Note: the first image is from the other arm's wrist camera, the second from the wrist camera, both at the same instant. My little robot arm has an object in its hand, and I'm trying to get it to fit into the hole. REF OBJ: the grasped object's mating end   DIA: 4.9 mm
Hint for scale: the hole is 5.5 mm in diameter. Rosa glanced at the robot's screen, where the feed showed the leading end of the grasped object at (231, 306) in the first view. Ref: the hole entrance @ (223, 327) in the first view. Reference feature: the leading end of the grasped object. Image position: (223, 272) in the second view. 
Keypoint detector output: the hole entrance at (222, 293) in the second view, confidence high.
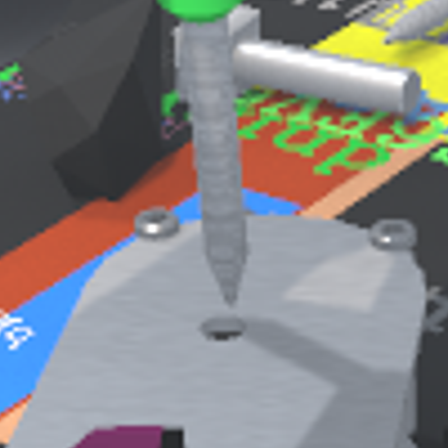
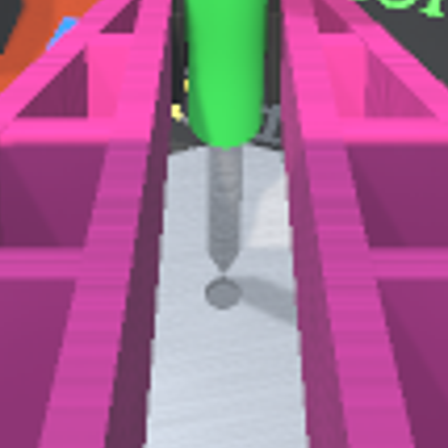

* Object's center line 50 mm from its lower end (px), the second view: (225, 70)
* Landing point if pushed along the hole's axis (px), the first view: (231, 316)
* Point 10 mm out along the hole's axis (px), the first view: (219, 250)
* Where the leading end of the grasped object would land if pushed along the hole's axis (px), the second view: (223, 277)
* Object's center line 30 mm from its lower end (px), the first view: (210, 79)
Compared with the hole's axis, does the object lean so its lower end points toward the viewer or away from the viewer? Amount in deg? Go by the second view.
Away, 6 degrees
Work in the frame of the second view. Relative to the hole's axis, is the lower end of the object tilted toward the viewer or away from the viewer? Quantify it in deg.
Away, 6 degrees
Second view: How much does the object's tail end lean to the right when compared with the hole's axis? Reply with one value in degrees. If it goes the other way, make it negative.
0
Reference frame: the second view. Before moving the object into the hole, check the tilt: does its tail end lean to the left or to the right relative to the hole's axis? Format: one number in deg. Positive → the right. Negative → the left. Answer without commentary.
0
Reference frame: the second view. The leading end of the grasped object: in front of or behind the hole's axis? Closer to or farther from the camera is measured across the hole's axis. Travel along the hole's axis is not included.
Behind
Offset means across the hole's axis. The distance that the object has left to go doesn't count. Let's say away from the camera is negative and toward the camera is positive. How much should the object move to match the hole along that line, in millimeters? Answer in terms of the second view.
+2.6 mm
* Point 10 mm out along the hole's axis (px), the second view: (222, 253)
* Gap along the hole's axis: 1.4 mm
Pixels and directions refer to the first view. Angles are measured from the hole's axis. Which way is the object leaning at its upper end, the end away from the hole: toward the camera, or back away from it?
Toward the camera
